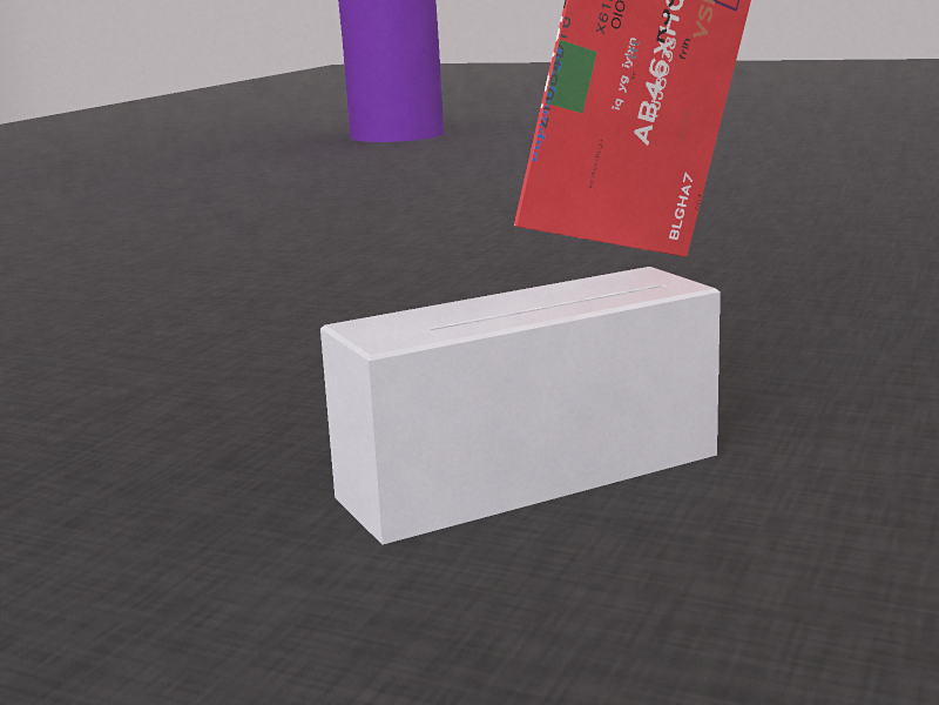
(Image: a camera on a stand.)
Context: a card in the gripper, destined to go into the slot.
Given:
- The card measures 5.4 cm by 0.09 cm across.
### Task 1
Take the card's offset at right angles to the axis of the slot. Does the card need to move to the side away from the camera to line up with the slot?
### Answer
No
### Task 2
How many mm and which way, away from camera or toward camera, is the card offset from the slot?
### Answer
20.2 mm away from the camera.
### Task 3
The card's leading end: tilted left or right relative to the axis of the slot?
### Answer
Left
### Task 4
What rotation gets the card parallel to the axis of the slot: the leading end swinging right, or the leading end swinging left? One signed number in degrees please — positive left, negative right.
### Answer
-14
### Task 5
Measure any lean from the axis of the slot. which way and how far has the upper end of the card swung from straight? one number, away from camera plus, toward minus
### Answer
+10°
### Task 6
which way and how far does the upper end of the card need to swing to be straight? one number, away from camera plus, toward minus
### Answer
-10°
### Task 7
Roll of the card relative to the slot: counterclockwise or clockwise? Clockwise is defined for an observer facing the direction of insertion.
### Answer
Counterclockwise
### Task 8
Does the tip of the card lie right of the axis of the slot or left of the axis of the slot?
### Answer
Right
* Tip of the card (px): [606, 242]
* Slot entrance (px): [552, 306]
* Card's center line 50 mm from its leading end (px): [662, 6]
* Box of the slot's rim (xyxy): [434, 285, 661, 328]
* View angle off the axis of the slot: 74°
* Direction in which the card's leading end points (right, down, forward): [-0.22, 0.96, 0.16]
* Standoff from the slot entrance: 8.1 mm
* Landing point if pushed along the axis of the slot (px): [606, 279]
